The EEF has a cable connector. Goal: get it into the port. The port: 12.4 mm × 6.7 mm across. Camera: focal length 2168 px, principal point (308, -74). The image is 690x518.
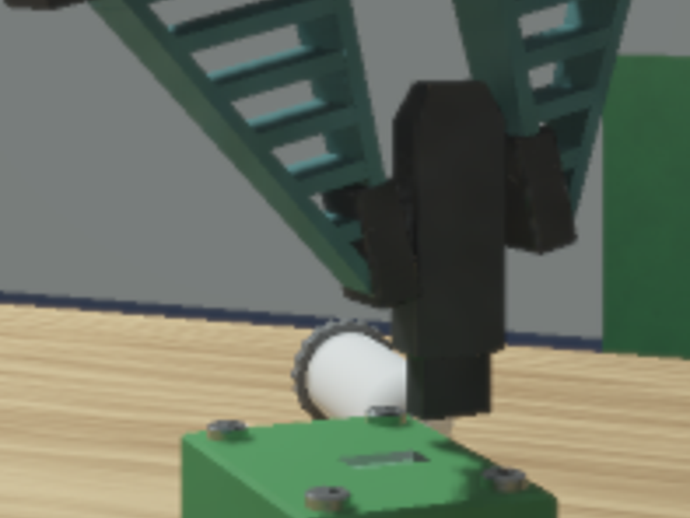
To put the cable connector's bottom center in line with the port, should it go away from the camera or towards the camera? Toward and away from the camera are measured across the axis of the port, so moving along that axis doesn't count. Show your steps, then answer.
Bottom at (448, 413), port at (384, 459)
Gap along the axis ≈ 3.7 mm
Pushed straight in, it lands at (448, 438)
Its miss has a component of 22.1 px away from the camera
Scale that way ≈ 1.69 px/mm
Offset = 22.1 / 1.69 = 13.1 mm
=> towards

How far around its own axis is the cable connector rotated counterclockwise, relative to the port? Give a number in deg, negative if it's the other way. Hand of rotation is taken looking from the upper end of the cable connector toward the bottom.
+3

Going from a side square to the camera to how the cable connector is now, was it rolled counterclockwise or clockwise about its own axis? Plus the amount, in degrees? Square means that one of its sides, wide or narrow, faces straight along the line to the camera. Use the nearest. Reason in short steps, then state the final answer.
Across its bottom, its midline runs from (413, 417) to (482, 410)
Square to the camera, that would run from (409, 413) to (487, 414)
So it's rolled about 29° counterclockwise
=> 29° counterclockwise

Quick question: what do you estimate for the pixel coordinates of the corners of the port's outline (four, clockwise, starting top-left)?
(336, 457), (413, 449), (433, 460), (354, 468)

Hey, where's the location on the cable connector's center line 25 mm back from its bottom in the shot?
(448, 248)

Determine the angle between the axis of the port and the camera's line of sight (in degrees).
76

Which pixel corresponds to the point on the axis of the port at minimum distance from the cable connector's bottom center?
(384, 433)
